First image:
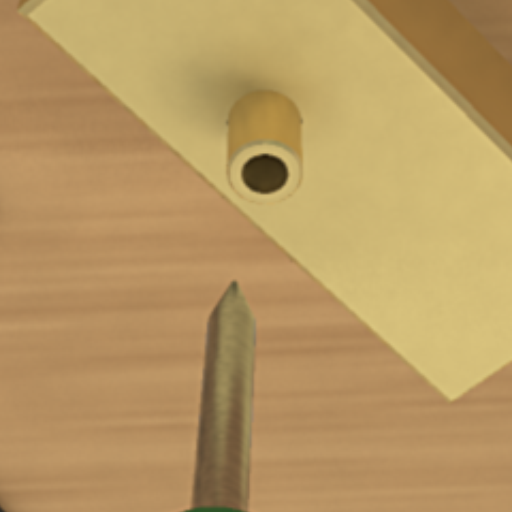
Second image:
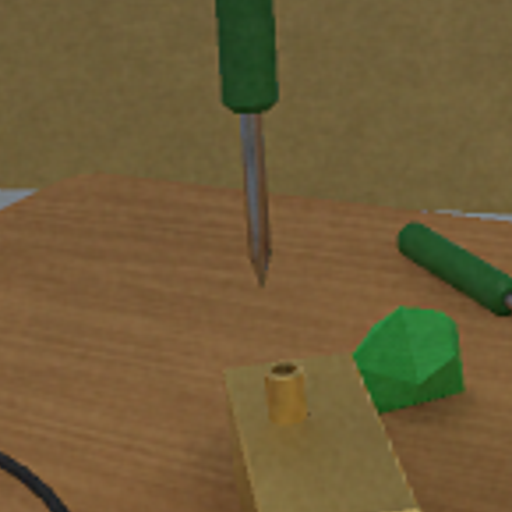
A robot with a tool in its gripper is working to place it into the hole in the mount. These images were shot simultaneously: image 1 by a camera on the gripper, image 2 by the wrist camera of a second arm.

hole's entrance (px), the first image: x=264, y=174
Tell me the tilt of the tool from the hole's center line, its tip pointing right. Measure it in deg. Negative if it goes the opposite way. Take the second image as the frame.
-1
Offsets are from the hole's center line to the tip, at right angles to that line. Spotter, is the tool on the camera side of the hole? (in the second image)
No
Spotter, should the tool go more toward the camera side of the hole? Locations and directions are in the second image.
Yes
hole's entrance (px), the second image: x=283, y=369
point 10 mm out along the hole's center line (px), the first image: x=265, y=227
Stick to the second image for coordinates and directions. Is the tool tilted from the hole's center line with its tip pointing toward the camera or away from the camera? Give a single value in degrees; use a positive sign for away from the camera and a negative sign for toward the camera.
-4
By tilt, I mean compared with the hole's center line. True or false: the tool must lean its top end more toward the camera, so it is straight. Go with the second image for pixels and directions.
True
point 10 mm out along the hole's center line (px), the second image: x=279, y=325
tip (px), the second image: x=262, y=287
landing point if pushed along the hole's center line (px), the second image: x=269, y=368
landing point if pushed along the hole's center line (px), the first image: x=236, y=180
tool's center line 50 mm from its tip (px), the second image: x=247, y=46
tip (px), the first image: x=234, y=283
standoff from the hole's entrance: 18.4 mm
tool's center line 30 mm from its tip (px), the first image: x=221, y=486
